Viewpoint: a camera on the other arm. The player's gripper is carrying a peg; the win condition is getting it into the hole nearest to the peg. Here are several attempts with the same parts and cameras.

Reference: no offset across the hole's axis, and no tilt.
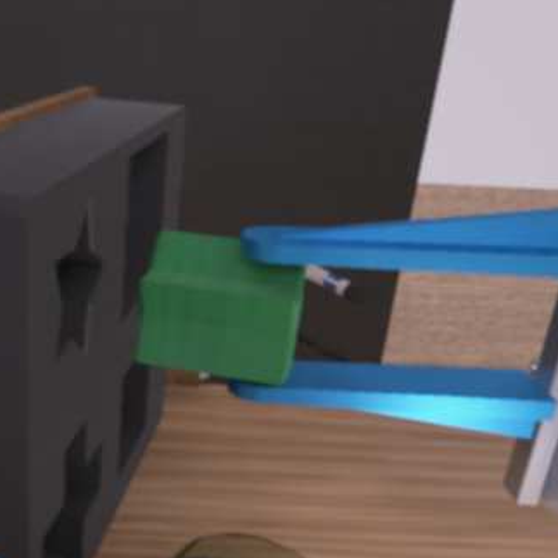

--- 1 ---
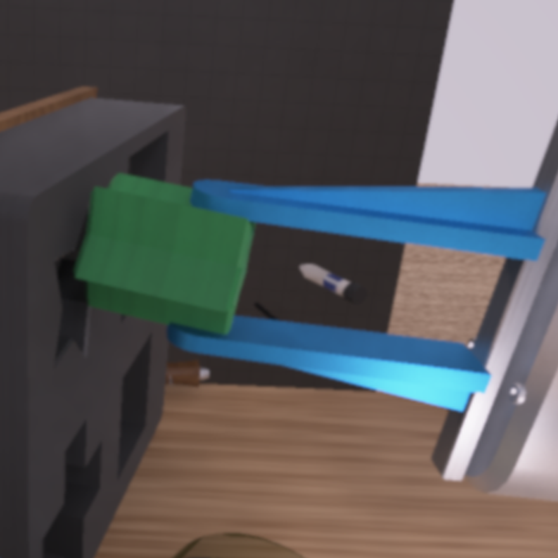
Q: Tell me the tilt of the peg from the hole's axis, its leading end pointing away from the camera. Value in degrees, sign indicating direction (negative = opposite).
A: -3
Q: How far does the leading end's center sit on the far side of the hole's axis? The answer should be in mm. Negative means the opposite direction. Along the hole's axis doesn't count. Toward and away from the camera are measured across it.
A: -8.0
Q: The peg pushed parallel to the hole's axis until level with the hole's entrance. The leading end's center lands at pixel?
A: (77, 234)
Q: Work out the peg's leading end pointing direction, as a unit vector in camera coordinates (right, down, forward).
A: [-0.96, -0.23, 0.16]
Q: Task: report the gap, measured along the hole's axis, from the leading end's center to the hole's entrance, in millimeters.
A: 4.3

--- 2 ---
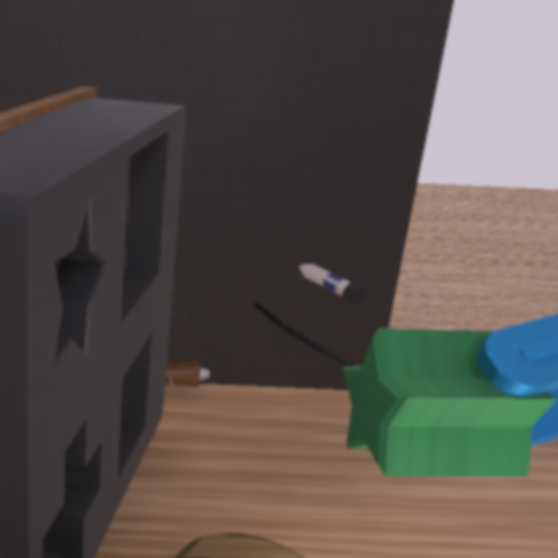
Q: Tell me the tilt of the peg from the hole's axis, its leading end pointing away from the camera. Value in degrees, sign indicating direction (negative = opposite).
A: -21
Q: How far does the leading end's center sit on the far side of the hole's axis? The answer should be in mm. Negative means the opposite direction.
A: -1.0
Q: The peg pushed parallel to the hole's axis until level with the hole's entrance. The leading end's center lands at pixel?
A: (68, 354)
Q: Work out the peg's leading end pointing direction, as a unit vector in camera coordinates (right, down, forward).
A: [-0.99, -0.02, -0.13]
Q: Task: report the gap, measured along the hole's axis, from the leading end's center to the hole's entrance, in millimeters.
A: 72.7

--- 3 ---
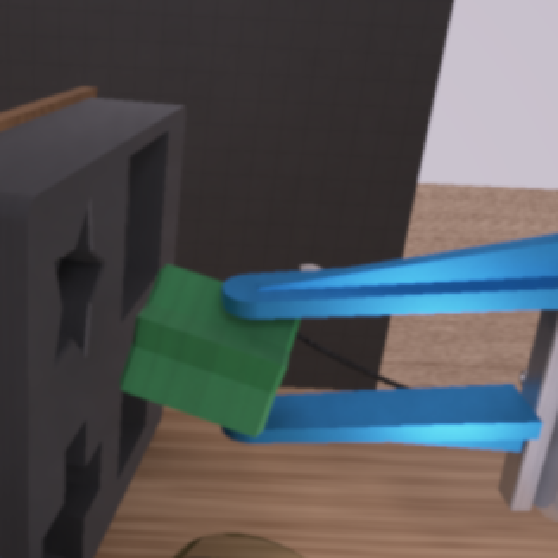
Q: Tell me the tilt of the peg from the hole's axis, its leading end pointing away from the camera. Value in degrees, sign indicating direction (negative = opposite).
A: -4
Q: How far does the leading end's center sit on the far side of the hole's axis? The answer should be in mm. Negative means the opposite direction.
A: 3.7
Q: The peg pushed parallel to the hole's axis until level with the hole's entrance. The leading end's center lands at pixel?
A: (79, 319)
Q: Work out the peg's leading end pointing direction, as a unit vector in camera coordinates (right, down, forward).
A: [-0.94, -0.32, 0.15]
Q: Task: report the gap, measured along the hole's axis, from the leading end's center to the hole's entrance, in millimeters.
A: 16.4

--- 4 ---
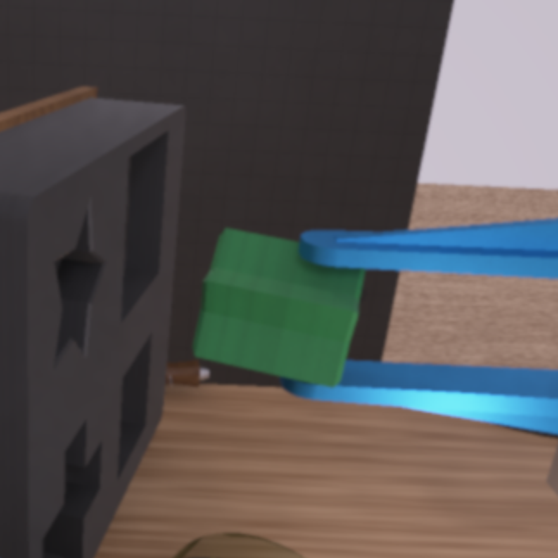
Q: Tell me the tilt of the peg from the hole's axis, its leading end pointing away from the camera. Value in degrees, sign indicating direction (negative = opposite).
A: -1
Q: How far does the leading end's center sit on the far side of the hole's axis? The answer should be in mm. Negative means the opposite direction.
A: 10.6
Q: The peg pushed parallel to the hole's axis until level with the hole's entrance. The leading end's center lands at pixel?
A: (93, 279)
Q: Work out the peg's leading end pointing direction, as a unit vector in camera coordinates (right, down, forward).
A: [-0.95, -0.22, 0.21]
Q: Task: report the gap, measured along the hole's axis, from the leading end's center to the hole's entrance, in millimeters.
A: 30.8

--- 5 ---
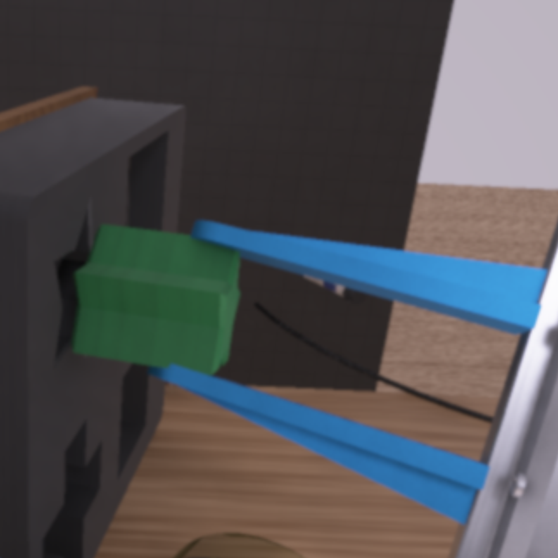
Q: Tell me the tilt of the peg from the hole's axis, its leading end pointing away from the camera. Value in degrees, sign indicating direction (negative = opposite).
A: 0
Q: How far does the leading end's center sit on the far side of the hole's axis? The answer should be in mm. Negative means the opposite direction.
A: 1.6
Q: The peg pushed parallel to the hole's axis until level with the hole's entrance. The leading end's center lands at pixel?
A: (81, 291)
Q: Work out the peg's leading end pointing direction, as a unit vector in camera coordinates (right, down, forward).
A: [-0.96, -0.16, 0.23]
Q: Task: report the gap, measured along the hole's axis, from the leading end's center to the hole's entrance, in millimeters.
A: 1.9

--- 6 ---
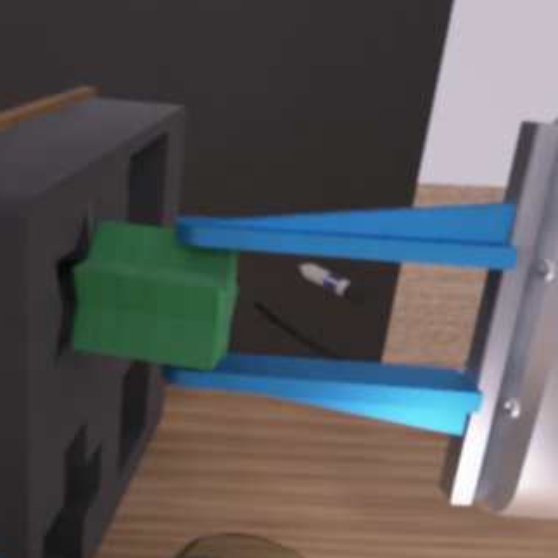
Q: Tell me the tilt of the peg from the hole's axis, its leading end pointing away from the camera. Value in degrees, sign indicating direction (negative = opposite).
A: 0
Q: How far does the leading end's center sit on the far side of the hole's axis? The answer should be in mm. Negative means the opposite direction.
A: 1.4
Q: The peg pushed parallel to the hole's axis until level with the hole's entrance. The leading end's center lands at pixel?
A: (81, 288)
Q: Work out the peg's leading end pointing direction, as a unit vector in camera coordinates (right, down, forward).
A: [-0.96, -0.15, 0.22]
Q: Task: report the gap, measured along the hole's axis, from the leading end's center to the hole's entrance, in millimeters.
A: 1.2
